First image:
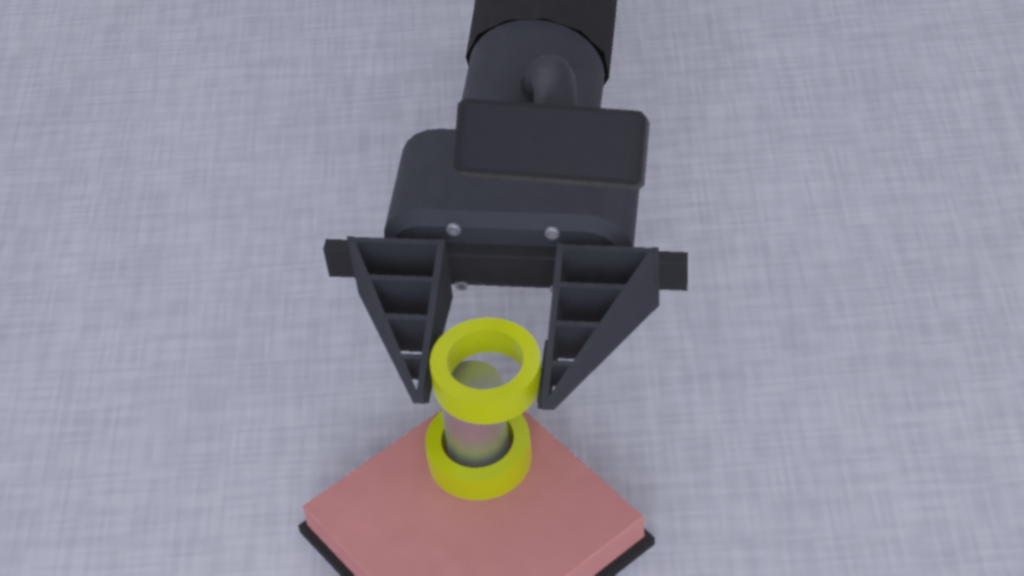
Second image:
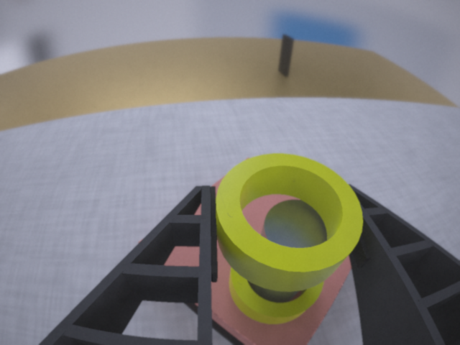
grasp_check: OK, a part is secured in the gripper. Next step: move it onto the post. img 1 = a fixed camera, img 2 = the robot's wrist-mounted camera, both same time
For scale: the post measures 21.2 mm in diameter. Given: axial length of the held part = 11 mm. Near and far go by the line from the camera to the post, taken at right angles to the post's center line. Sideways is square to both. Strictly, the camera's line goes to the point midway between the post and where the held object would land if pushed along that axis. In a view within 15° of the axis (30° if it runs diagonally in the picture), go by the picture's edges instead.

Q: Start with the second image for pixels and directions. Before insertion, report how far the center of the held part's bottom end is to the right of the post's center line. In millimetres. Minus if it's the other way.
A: -4.4
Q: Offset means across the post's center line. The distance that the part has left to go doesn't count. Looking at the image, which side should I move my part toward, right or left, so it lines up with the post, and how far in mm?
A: Right, 4.4 mm
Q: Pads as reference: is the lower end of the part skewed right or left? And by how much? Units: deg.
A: 1.1° right
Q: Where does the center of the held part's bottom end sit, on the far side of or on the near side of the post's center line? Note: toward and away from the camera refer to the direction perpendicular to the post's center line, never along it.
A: near side
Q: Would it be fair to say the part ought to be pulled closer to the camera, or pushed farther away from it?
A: pushed
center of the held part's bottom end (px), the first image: (487, 381)
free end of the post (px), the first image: (470, 384)
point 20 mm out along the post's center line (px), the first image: (464, 345)
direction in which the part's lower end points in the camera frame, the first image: [0.05, 0.67, 0.74]
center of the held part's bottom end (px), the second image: (283, 229)
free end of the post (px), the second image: (301, 227)
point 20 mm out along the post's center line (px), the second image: (323, 176)
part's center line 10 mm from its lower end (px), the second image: (291, 205)
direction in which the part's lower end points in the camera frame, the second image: [-0.01, 0.75, 0.67]
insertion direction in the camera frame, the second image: [-0.03, 0.75, 0.67]
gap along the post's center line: 1.2 mm
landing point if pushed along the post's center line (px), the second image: (282, 231)
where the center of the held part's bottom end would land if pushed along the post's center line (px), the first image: (487, 383)
